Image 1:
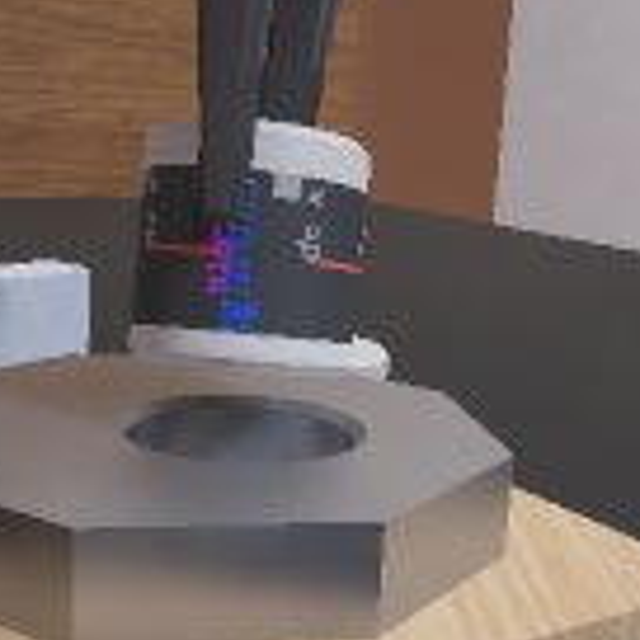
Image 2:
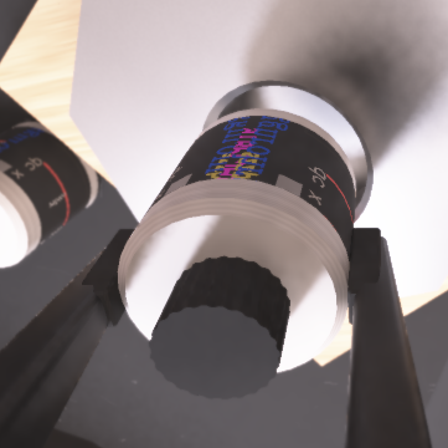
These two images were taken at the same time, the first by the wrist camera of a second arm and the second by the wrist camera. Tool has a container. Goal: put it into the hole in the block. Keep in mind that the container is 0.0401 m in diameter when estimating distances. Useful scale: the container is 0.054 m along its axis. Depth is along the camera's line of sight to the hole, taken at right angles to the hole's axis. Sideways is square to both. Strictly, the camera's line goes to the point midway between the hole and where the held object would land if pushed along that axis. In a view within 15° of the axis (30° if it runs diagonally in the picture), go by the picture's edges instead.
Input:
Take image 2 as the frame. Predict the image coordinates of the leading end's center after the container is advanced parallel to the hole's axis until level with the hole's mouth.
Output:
(287, 164)
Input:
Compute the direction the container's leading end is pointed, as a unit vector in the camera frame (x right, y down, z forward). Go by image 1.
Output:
[-0.09, 0.99, 0.06]
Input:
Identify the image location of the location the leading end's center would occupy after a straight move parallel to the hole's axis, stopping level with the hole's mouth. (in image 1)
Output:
(238, 424)
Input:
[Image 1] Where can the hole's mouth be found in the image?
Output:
(243, 426)
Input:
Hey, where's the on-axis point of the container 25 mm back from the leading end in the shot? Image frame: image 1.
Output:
(252, 230)
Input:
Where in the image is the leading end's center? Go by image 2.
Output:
(272, 184)
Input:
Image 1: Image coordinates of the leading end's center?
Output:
(240, 368)
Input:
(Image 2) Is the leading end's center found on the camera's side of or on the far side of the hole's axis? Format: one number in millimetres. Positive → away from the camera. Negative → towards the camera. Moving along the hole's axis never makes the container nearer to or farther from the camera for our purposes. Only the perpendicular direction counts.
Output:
-1.3
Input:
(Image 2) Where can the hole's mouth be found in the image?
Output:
(285, 167)
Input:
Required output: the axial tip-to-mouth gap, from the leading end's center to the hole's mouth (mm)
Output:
10.6
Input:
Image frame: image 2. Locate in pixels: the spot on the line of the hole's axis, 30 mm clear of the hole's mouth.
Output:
(234, 233)
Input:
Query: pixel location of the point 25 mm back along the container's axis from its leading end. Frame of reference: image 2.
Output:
(251, 246)
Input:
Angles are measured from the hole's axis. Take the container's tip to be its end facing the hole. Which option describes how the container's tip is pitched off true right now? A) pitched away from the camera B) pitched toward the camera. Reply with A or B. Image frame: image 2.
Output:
A
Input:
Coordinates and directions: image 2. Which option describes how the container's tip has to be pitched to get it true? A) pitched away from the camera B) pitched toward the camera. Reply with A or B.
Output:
B
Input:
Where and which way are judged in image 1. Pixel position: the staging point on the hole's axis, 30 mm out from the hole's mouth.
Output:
(249, 263)
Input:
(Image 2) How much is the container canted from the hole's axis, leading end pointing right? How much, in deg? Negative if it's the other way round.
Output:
-10
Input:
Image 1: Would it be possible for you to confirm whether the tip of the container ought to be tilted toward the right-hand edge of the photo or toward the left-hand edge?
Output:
It ought to be tilted toward the right-hand edge.
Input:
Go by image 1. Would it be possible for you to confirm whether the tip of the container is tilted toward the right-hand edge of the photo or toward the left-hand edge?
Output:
It is tilted toward the left-hand edge.
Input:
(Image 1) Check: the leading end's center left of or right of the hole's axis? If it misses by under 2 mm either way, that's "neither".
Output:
neither
